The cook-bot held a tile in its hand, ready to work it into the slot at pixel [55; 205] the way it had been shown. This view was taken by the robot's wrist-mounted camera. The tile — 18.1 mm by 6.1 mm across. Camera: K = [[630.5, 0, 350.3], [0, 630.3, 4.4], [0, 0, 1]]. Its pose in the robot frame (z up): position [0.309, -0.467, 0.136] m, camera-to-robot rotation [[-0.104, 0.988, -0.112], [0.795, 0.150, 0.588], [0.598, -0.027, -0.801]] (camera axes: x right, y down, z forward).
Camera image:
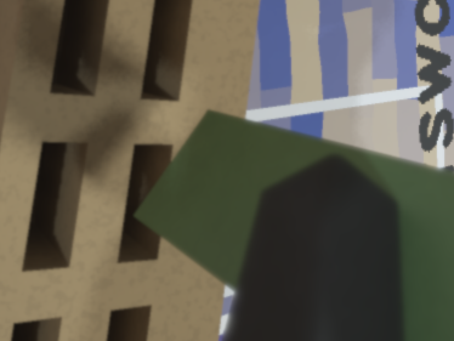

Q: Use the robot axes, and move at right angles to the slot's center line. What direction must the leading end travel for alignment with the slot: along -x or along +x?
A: +x
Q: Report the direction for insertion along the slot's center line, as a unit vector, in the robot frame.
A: [0.00, 0.00, -1.00]
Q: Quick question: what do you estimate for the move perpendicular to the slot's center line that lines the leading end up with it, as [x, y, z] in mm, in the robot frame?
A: [6.8, -15.2, 0.0]
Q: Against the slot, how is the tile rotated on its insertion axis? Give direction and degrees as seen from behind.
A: Clockwise 31°
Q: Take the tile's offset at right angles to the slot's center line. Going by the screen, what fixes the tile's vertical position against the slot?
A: Bring it lower
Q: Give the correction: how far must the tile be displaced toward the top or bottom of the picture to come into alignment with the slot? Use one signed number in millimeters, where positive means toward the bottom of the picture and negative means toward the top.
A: +5 mm
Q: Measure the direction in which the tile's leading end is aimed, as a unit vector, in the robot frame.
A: [0.00, 0.00, -1.00]
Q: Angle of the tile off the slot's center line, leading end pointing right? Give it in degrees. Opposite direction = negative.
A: 0
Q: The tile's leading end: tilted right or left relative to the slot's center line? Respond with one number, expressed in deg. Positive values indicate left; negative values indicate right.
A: 0
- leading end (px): [187, 170]
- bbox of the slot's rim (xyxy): [21, 141, 88, 271]
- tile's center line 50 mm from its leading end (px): [412, 277]
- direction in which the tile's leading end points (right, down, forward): [-0.60, 0.03, 0.80]
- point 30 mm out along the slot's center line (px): [116, 267]
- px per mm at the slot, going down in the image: 6.8
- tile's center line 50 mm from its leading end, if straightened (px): [412, 277]
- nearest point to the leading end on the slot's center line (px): [73, 222]
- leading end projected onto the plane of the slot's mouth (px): [162, 159]
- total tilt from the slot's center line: 0 degrees
